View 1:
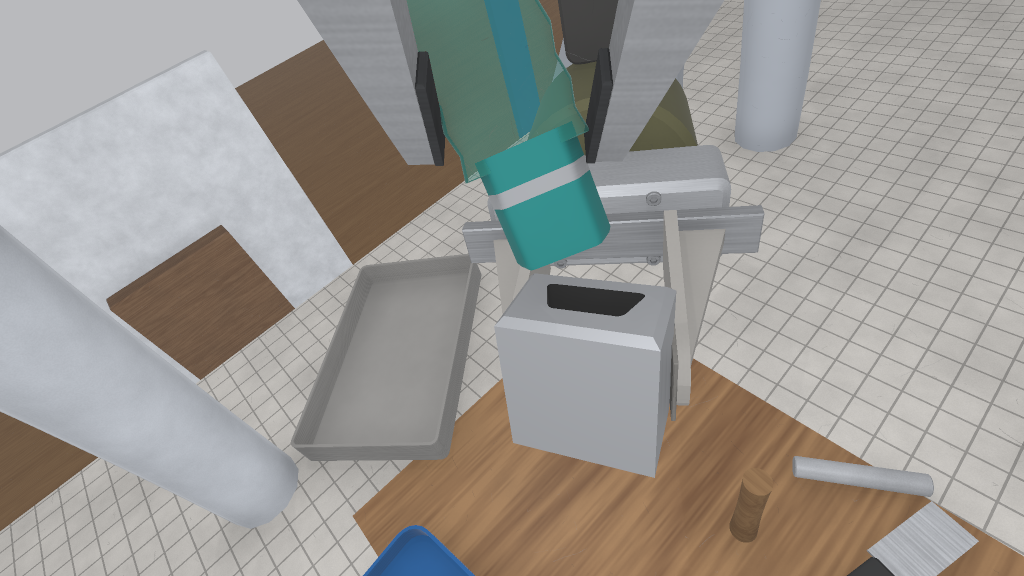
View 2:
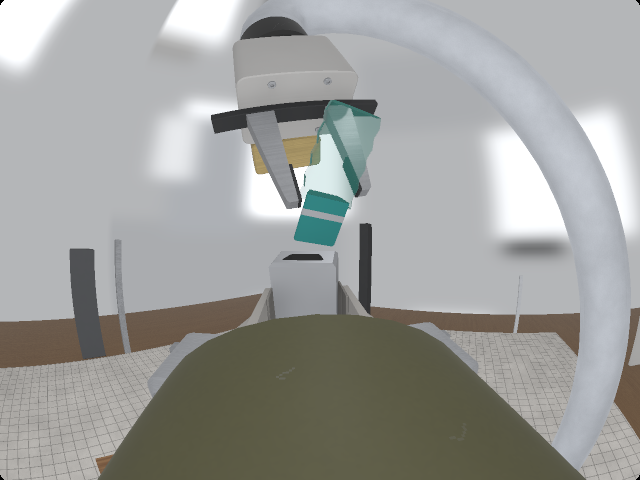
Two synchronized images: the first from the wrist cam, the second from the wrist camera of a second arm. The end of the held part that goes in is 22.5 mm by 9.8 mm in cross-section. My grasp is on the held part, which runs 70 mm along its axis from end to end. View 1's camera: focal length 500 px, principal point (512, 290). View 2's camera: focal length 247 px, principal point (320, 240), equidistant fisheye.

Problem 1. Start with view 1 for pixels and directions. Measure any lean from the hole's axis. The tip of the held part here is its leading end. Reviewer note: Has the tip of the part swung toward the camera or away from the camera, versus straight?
The tip has swung 13° toward the camera.

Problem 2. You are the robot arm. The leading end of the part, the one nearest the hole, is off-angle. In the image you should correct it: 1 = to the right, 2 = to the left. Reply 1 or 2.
2

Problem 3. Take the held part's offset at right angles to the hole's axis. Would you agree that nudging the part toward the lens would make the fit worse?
No

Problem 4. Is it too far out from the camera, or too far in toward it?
Too far out from the camera, 3.1 mm.

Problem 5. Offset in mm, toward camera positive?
-3.1 mm

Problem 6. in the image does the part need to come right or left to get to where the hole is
right

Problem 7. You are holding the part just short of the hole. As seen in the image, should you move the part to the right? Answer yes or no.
Yes

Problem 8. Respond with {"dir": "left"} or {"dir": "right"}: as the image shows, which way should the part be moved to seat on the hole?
{"dir": "right"}
